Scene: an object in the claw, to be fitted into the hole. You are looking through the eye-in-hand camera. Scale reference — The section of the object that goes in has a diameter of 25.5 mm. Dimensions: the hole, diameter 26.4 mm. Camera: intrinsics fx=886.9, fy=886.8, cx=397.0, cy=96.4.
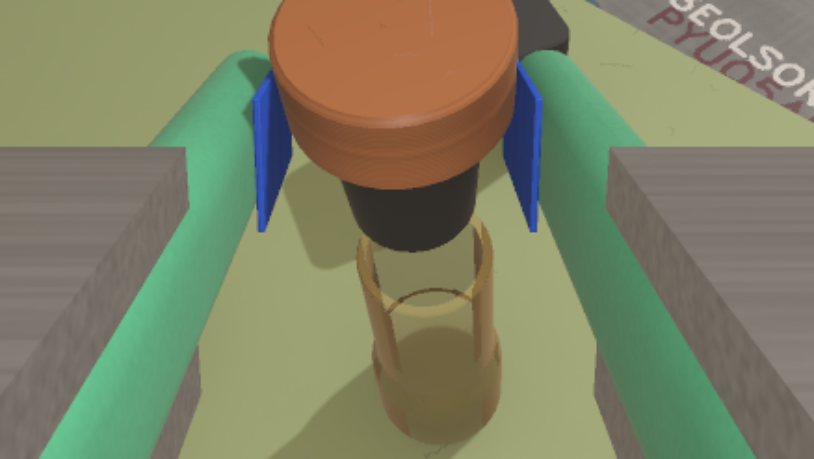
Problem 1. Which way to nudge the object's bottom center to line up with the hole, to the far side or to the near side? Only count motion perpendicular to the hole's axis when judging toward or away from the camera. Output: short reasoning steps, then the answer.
Bottom at (413, 197), hole at (424, 252)
Gap along the axis ≈ 42.1 mm
Pushed straight in, it lands at (426, 302)
Its miss has a component of 50.0 px to the near side
Scale that way ≈ 4.07 px/mm
Offset = 50.0 / 4.07 = 12.3 mm
So: Far side
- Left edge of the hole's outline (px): (366, 259)
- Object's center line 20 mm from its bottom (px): (404, 130)
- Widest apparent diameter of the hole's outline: 117 px
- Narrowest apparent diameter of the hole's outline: 103 px
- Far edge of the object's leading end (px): (407, 147)
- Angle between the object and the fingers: 54°
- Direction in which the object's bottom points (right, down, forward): [0.08, 0.63, 0.77]
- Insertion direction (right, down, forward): [0.08, 0.63, 0.77]
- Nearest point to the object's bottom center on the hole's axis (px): (410, 142)
